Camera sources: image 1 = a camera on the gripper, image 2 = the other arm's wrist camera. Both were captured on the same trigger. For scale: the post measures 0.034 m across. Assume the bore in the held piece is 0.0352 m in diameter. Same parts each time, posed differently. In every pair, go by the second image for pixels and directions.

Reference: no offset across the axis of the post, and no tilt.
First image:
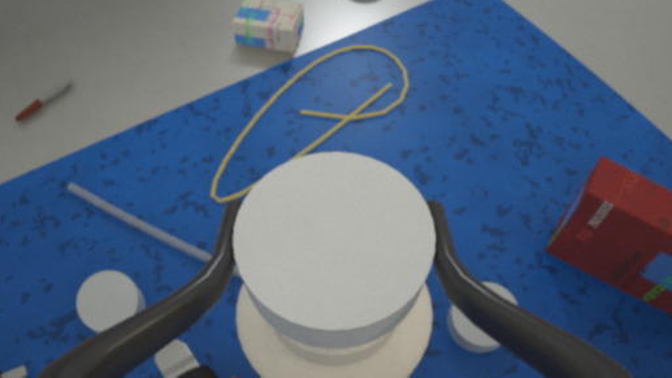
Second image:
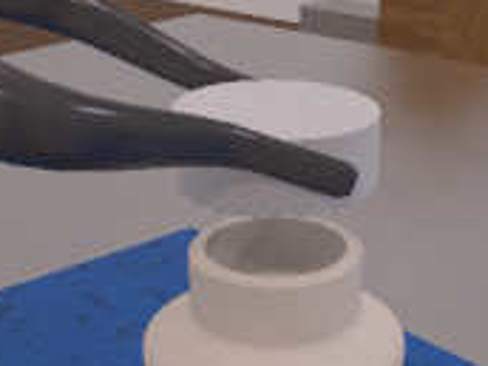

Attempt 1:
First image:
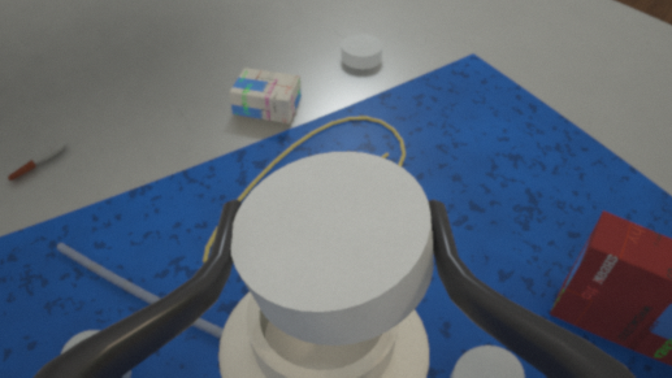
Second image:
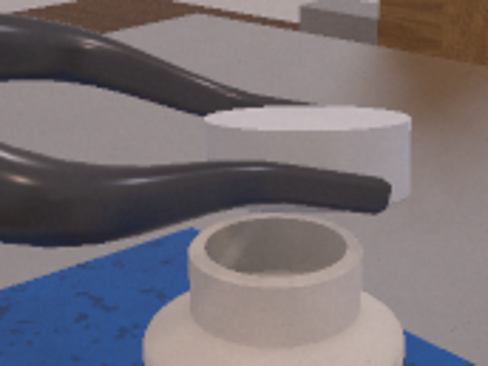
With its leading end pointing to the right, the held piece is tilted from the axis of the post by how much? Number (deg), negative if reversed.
1.5
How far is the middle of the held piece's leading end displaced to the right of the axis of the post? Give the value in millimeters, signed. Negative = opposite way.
6
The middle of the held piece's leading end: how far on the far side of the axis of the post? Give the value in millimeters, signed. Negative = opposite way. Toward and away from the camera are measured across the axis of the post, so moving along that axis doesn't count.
-3
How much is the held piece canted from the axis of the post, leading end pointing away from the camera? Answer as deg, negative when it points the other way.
-10.2
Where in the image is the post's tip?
(276, 245)
